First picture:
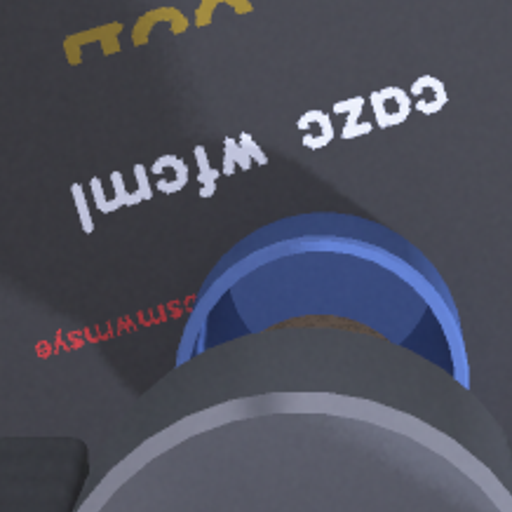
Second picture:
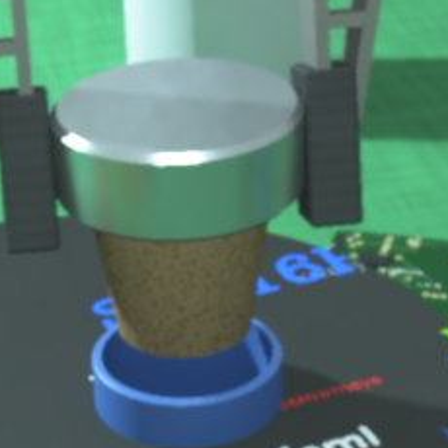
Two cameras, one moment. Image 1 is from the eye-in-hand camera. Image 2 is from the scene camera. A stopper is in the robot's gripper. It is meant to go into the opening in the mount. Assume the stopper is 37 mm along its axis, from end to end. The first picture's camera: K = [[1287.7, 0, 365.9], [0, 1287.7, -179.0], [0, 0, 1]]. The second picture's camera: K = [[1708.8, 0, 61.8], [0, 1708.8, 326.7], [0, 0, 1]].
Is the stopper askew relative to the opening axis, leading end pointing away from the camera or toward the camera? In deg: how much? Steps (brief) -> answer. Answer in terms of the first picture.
If it were straight, the stopper would be seen about 24° from end-on
It's seen about 24° from end-on
Its back end leans 24 - 24 = 0°
=> 0°

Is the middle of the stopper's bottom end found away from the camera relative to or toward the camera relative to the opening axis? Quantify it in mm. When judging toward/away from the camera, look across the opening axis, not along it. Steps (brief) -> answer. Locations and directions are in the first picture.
The first picture: leading end at [319, 421], opening at [321, 385]
The second picture: leading end at [184, 323], opening at [186, 351]
Let g be the gap along the axis, d the offset away from the first picture's camera, and s the offset to the right in the first picture
s ≈ 0.1 mm
In the first picture it looks 3.2 mm out along the axis: 0.39 g + 0.92 d = 3.2
In the second picture it looks 4.4 mm out along the axis: 0.85 g + 0.52 d = 4.4
Solving: g = 4.1 mm, d = 1.7 mm
=> away, 1.7 mm

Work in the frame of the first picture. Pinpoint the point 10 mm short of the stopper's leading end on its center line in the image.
[315, 473]

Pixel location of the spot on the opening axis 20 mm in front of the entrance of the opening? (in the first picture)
[313, 487]

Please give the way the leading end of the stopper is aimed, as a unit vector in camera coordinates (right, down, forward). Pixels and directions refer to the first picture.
[0.00, 0.01, 1.00]

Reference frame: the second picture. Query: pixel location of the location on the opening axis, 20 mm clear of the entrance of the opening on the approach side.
[181, 236]

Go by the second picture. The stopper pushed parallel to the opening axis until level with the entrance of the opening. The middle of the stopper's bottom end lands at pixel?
[185, 345]

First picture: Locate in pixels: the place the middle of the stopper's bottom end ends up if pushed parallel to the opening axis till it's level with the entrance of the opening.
[320, 403]
